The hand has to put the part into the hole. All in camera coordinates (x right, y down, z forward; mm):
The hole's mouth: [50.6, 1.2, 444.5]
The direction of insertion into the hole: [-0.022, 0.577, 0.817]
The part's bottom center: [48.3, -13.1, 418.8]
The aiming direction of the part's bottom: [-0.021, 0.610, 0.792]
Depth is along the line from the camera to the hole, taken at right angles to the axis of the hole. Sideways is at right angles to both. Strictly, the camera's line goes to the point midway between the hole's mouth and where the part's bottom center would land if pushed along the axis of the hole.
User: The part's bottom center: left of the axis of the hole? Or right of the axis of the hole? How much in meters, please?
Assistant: 0.002 m left
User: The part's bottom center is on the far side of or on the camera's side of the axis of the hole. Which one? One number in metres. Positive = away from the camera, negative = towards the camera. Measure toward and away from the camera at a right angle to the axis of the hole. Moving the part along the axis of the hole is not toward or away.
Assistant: -0.004
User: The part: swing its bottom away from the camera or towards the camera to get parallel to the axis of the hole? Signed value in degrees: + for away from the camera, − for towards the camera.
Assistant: 2
